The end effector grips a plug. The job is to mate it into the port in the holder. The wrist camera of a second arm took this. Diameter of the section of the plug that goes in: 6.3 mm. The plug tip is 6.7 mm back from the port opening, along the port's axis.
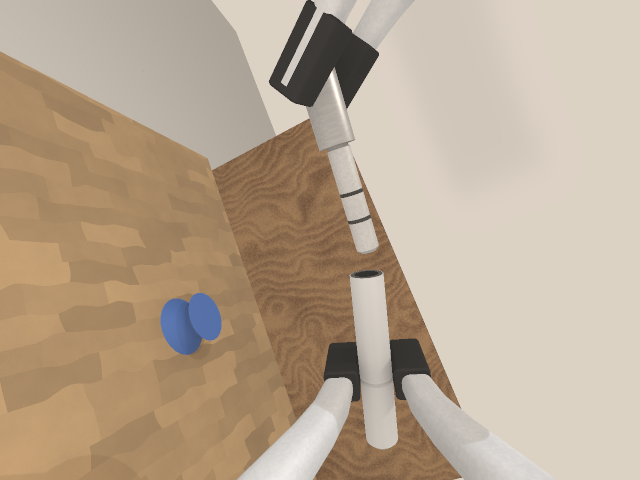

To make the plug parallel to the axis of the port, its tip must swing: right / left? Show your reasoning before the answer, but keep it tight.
Tip at [368, 250]
30 mm back along its center line: [337, 145]
If it were straight, that would be at [358, 141]
The difference has a component of 21.2 px left
At about 3.77 px/mm, that's 21.2 / 3.77 = 5.6 mm
Its rear end leans asin(5.6 / 30) = 11° that way, so its tip points right
Answer: Left
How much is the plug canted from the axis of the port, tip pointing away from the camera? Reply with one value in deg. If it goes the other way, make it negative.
5
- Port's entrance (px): [366, 274]
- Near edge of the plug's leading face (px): [369, 253]
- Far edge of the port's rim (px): [366, 271]
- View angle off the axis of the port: 76°
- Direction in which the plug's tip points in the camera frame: [0.30, 0.93, 0.19]
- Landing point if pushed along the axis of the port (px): [370, 274]
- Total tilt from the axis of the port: 12°
